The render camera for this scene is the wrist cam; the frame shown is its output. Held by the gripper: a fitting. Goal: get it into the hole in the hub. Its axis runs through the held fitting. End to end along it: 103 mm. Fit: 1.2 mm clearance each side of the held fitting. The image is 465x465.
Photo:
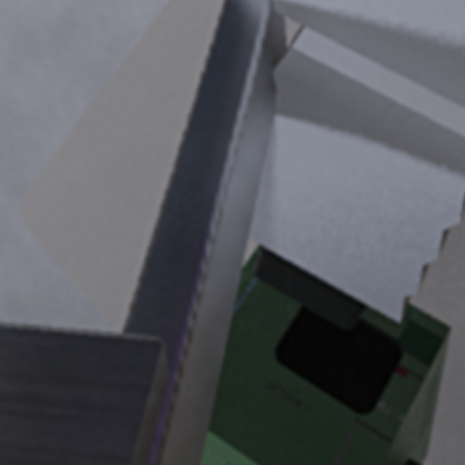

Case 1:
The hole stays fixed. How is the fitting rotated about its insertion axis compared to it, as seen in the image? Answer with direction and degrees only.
counterclockwise 7 degrees
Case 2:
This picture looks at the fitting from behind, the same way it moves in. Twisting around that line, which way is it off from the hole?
Counterclockwise.
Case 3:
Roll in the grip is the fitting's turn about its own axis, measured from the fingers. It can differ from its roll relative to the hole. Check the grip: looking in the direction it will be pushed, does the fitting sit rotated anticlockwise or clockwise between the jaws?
It sits rotated clockwise between the jaws.
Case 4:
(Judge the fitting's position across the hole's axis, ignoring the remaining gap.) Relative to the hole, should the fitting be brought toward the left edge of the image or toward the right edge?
It should be brought toward the right edge.
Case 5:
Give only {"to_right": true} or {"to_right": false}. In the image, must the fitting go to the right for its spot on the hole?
{"to_right": true}
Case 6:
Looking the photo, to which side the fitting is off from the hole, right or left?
Left
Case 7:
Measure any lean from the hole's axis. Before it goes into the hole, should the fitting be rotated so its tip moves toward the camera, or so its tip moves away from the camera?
It should be rotated so its tip moves toward the camera.
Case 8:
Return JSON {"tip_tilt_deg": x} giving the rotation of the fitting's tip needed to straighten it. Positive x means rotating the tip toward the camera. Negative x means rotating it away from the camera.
{"tip_tilt_deg": 3}
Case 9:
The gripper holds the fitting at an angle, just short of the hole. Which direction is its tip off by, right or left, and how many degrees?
Left, 11 degrees
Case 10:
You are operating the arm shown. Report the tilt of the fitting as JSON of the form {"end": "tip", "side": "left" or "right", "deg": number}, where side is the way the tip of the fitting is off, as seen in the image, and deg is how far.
{"end": "tip", "side": "left", "deg": 11}
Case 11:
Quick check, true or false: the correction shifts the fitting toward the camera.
False
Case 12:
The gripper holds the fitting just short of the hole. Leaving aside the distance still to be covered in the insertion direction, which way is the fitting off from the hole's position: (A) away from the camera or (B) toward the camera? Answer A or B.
B
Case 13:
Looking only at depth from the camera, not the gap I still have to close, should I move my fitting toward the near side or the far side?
Toward the far side.
